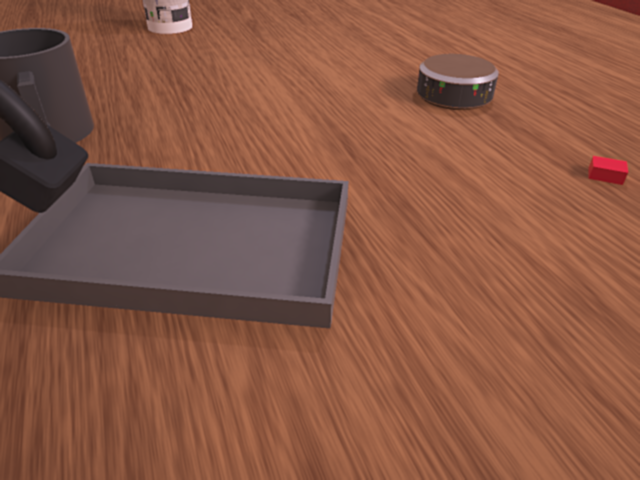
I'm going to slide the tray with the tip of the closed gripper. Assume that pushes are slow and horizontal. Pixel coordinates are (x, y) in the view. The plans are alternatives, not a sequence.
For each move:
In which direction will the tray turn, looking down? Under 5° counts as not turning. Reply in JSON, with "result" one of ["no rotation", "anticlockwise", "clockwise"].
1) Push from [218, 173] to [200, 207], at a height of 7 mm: {"result": "no rotation"}
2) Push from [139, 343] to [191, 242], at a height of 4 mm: {"result": "no rotation"}
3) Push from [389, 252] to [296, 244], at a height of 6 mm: {"result": "no rotation"}
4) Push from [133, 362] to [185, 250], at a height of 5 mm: {"result": "no rotation"}
